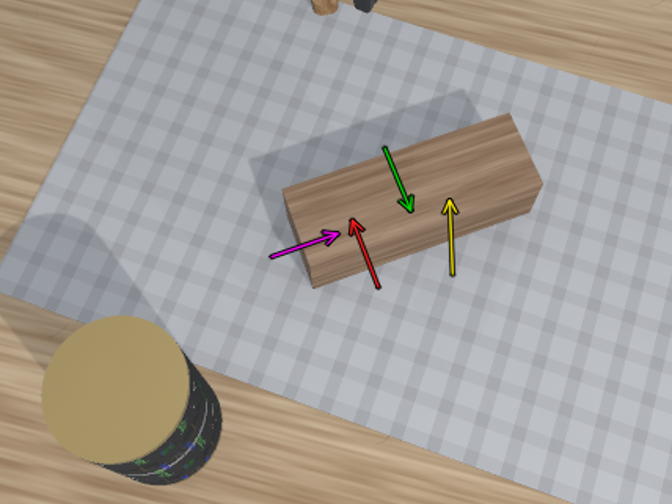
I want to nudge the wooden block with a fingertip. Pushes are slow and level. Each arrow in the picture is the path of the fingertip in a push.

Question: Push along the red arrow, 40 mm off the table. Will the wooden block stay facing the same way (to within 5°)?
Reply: No.
